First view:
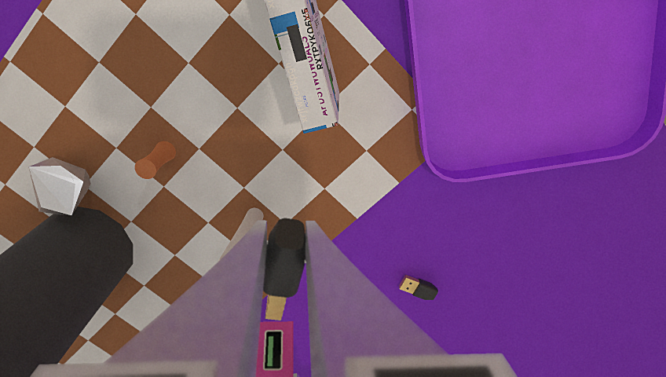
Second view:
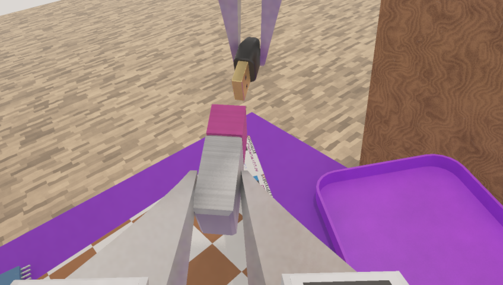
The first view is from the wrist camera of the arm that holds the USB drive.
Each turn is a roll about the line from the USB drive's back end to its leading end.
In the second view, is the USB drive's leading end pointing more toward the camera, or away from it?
Toward
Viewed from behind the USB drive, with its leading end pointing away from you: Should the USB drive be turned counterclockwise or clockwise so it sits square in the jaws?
Counterclockwise
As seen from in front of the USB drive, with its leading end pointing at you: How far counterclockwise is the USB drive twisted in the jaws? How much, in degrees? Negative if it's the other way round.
3.4
